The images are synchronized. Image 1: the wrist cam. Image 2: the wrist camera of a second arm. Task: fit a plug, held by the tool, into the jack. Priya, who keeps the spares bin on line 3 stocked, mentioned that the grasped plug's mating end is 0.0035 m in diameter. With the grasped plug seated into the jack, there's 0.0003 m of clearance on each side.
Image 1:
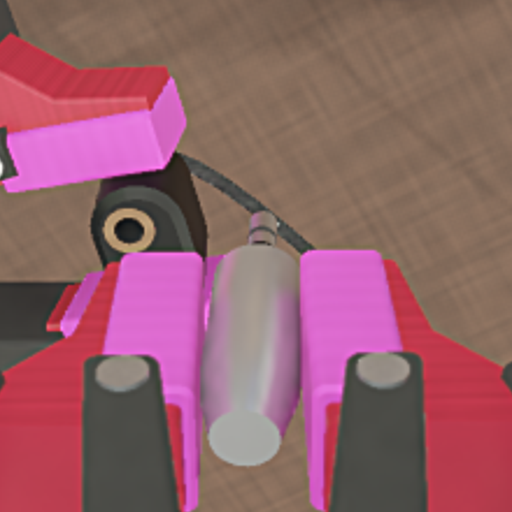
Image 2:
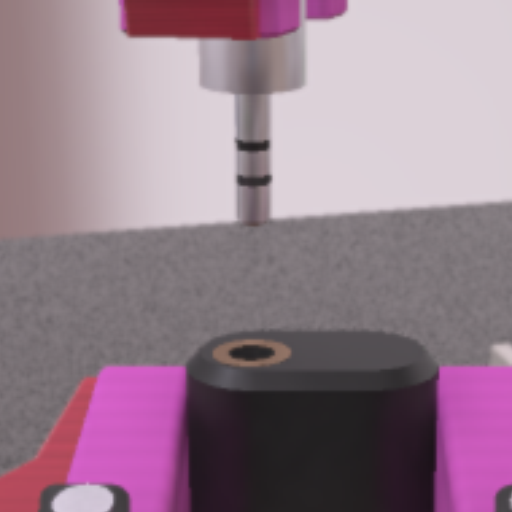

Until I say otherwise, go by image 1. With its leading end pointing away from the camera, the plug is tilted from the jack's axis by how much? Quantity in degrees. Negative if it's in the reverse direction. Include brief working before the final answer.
If it were straight, the plug would be seen about 29° from end-on
It's seen about 30° from end-on
Its rear end leans 30 - 29 = 1° further from the camera, so its leading end points nearer to the camera
Answer: -1
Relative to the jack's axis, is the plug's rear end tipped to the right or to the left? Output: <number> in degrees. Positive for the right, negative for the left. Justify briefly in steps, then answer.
Leading end at (263, 221)
30 mm back along its center line: (250, 369)
If it were straight, that would be at (268, 363)
The difference has a component of 17.4 px to the left
At about 9.86 px/mm, that's 17.4 / 9.86 = 1.8 mm
Its rear end leans asin(1.8 / 30) = 3° that way, so its leading end points to the right
Answer: -3
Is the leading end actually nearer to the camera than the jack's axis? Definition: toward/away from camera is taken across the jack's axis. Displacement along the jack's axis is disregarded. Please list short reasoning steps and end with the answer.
Image 1: leading end at (263, 221), jack at (129, 230)
Image 2: leading end at (253, 222), jack at (251, 353)
Let g be the gap along the axis, d the offset away from image 1's camera, and s the offset to the right in image 1
s ≈ 17.4 mm
In image 1 it looks -4.3 mm out along the axis: 0.5 g + 0.86 d - 0.1 s = -4.3
In image 2 it looks 13.0 mm out along the axis: 0.94 g - 0.13 d + 0.31 s = 13.0
Solving: g = 7.1 mm, d = -7.1 mm
Answer: yes
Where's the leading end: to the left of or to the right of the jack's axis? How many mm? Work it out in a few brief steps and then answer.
Leading end at (263, 221), jack at (129, 230)
Gap along the axis ≈ 7.1 mm
Pushed straight in, it lands at (263, 195)
Its miss has a component of 130.2 px to the right
Scale that way ≈ 7.5 px/mm
Offset = 130.2 / 7.5 = 17.4 mm
Answer: right, 17.4 mm
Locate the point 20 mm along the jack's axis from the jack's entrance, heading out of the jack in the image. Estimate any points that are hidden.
(112, 313)
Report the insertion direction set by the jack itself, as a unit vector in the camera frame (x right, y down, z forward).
[0.00, -0.41, 0.91]
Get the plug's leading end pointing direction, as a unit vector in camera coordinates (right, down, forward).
[0.06, -0.43, 0.90]
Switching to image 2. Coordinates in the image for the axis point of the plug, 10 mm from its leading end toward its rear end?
(253, 124)
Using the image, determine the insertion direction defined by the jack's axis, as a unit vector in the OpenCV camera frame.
[0.00, 0.97, 0.25]
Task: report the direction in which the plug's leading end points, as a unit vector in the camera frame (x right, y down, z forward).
[-0.01, 0.95, 0.31]
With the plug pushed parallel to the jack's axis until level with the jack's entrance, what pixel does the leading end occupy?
(254, 290)
